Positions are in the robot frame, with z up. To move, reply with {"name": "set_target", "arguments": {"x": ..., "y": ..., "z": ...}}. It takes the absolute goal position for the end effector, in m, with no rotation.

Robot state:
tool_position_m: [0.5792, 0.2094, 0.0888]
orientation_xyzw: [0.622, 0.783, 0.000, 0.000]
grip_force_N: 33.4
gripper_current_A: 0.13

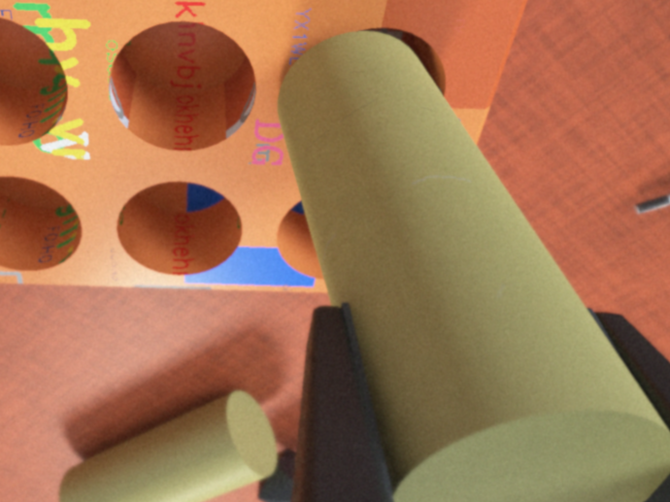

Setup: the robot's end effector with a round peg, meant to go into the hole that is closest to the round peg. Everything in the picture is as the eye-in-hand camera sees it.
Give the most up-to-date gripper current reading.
0.13 A
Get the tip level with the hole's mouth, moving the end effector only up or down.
{"name": "set_target", "arguments": {"x": 0.5792, "y": 0.2094, "z": 0.0877}}
